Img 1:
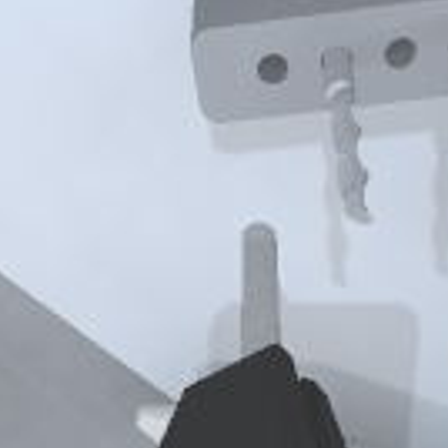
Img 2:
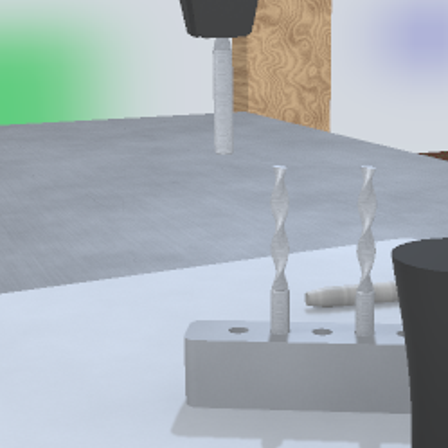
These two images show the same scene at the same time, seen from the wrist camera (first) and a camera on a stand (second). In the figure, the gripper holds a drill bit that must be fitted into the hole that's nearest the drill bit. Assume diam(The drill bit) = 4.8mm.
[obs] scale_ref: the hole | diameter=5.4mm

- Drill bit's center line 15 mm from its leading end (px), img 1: (260, 306)
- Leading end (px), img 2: (224, 154)
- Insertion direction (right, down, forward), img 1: [0.00, -0.78, 0.62]
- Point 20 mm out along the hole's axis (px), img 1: (276, 133)
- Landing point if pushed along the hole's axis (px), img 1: (254, 67)
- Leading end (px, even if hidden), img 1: (259, 235)
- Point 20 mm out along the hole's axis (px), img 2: (237, 256)
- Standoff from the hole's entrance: 46.4 mm
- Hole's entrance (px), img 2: (238, 330)
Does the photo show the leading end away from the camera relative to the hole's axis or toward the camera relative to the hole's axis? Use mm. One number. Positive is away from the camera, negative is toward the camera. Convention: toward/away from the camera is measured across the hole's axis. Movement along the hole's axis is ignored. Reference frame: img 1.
-0.6
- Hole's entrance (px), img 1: (272, 69)
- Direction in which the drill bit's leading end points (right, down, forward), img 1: [0.01, -0.77, 0.64]
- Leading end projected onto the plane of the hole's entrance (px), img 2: (227, 329)
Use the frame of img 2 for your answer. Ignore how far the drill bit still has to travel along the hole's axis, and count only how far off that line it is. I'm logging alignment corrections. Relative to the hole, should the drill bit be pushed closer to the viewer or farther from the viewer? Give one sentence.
It should be pushed closer to the viewer.
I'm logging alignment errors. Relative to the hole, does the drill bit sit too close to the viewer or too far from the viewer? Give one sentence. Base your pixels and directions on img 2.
It sits too far from the viewer.
